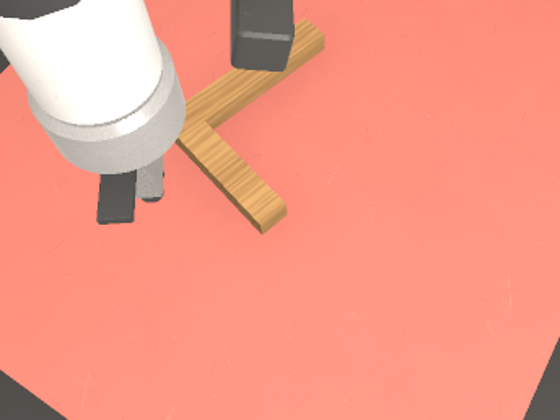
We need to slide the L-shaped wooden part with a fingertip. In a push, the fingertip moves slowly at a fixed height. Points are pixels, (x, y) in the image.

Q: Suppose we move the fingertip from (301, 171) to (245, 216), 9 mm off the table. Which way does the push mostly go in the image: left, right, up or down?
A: left

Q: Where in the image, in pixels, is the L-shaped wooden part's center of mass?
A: (241, 117)

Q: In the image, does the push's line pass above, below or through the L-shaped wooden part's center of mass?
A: Below it

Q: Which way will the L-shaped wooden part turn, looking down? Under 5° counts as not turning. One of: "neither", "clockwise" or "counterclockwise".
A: clockwise
